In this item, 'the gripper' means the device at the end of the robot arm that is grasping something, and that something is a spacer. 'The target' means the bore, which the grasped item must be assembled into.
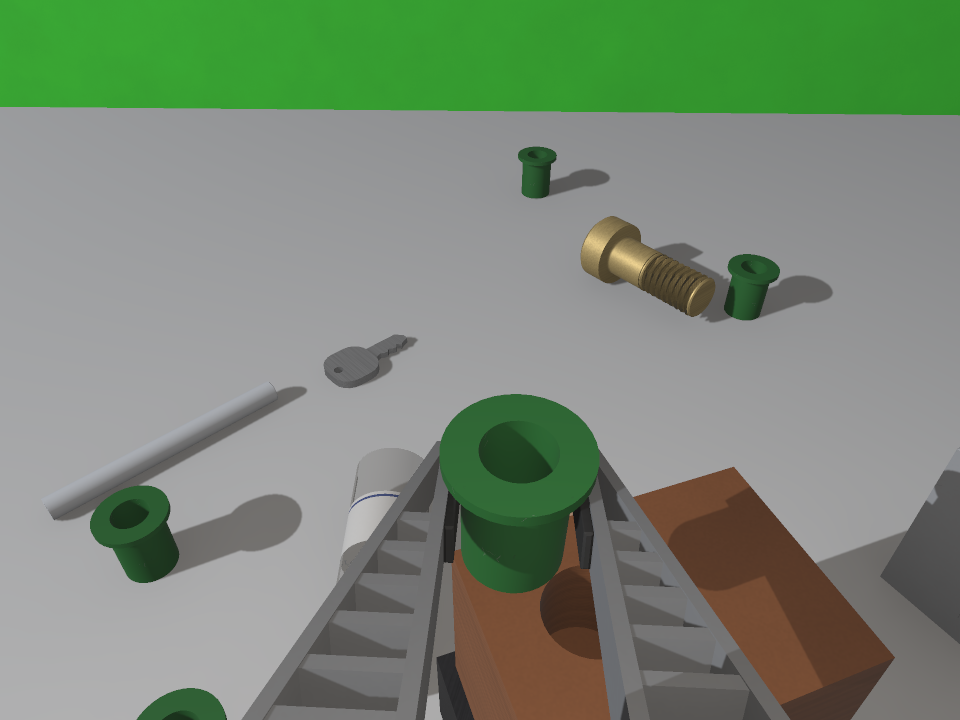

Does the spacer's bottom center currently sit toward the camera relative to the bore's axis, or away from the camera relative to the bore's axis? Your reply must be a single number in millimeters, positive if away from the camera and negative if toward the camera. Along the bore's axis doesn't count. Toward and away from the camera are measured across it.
-8
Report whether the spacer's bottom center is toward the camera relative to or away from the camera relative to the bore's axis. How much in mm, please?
Toward, 8 mm
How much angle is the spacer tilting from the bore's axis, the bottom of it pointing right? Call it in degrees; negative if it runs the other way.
-1
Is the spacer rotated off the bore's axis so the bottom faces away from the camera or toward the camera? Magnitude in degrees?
Away, 3°
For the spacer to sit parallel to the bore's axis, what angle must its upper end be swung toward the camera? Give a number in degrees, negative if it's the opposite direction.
-3
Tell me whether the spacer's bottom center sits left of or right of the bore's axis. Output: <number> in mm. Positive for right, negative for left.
-15
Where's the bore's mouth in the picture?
(592, 609)
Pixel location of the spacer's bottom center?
(512, 546)
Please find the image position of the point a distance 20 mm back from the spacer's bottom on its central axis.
(517, 469)
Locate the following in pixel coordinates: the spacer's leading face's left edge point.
(462, 538)
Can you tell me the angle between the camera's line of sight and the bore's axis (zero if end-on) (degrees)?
33°
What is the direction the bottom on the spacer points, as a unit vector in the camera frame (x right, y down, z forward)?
[-0.01, 0.74, 0.68]
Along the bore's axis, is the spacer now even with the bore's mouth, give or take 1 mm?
No
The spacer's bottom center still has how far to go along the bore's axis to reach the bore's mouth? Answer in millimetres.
26 mm
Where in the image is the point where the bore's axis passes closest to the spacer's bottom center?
(608, 523)
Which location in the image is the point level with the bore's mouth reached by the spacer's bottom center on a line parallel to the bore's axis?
(507, 632)
